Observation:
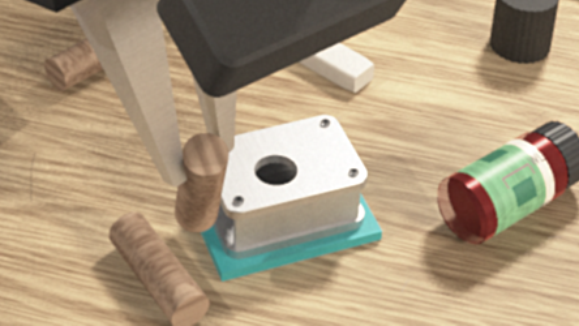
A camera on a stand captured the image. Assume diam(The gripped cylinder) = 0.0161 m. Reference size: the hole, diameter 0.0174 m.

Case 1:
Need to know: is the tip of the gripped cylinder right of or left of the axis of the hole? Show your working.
Leading end at (196, 211), hole at (276, 170)
Gap along the axis ≈ 9.0 mm
Pushed straight in, it lands at (196, 229)
Its miss has a component of 78.9 px left
Scale that way ≈ 2.61 px/mm
Offset = 78.9 / 2.61 = 30.2 mm
Answer: left
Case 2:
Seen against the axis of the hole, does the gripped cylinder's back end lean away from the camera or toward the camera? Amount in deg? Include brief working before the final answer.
Leading end at (196, 211)
30 mm back along its center line: (201, 178)
If it were straight, that would be at (195, 152)
The difference has a component of 21.2 px toward the camera
At about 1.98 px/mm, that's 21.2 / 1.98 = 10.7 mm
Its back end leans asin(10.7 / 30) = 21° that way, so its leading end points away from the camera
Answer: toward, 21°
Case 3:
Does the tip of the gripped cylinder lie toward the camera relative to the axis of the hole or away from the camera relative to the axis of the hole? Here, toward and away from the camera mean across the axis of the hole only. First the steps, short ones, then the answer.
Leading end at (196, 211), hole at (276, 170)
Gap along the axis ≈ 9.0 mm
Pushed straight in, it lands at (196, 229)
Its miss has a component of 59.5 px toward the camera
Scale that way ≈ 1.88 px/mm
Offset = 59.5 / 1.88 = 31.6 mm
Answer: toward
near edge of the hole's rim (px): (276, 185)
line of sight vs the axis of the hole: 46°
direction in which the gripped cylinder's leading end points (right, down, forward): [-0.13, 0.55, 0.83]
